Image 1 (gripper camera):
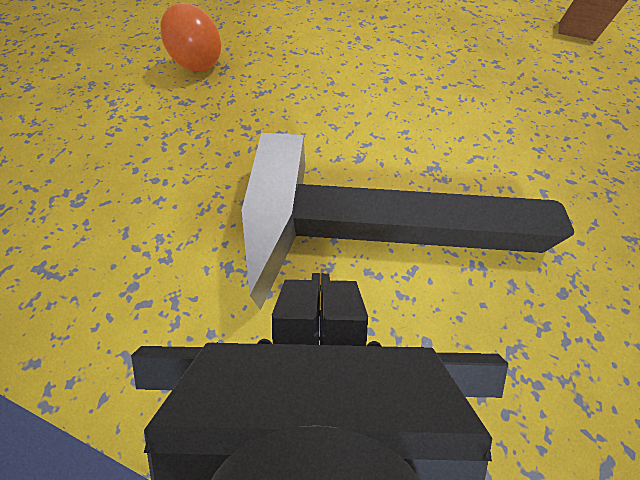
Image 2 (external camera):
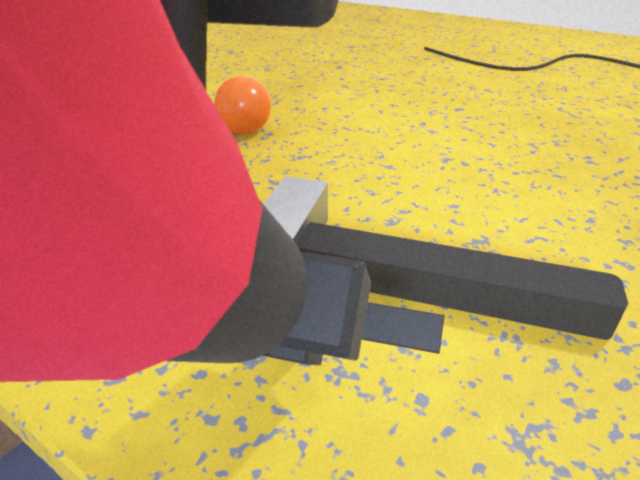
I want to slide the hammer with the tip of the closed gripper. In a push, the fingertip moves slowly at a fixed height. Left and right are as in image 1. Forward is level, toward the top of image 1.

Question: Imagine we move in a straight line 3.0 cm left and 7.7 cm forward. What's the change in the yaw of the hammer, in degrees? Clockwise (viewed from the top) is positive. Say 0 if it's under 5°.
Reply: 0

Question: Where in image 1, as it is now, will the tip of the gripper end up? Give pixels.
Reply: (276, 183)

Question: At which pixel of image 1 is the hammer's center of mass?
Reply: (288, 202)

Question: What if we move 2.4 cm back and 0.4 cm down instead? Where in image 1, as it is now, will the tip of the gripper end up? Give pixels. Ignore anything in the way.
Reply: (320, 339)
